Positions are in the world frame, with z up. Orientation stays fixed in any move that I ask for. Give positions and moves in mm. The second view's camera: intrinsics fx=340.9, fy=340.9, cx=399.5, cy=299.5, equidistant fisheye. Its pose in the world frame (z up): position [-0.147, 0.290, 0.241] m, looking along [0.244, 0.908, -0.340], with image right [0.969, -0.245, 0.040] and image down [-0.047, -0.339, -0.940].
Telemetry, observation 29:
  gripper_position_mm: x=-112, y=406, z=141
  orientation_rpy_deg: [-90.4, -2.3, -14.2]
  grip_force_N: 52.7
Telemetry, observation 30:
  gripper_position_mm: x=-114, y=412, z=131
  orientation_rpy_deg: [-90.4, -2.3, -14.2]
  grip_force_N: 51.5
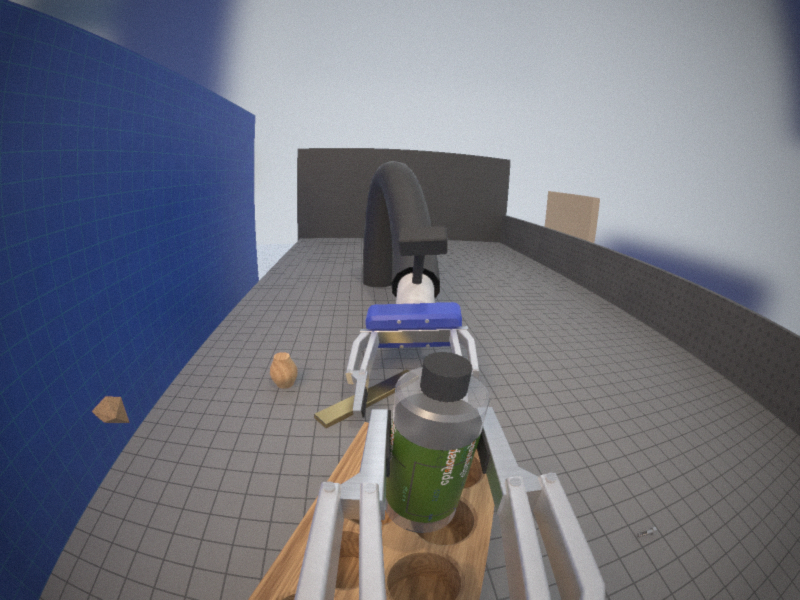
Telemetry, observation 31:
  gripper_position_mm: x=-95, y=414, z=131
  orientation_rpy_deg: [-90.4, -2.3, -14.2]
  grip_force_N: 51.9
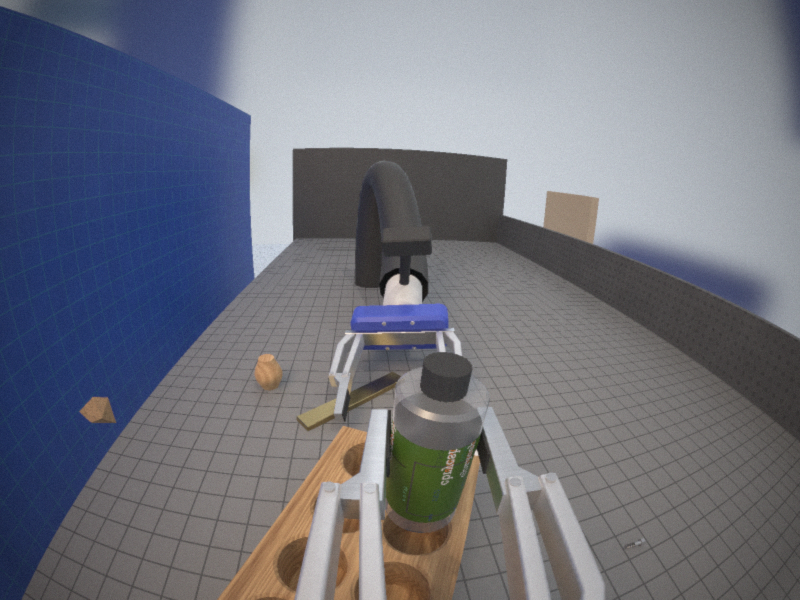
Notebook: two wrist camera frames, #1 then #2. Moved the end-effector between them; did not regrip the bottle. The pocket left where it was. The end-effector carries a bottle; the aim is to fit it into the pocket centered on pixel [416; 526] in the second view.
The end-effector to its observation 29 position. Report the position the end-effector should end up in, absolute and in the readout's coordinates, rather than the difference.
x=-112, y=406, z=141
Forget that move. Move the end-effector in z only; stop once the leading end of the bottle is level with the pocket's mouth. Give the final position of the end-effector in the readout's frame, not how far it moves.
x=-95, y=414, z=102
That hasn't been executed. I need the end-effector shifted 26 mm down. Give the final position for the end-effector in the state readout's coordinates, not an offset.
x=-95, y=414, z=105
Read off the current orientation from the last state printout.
[-90.4, -2.3, -14.2]
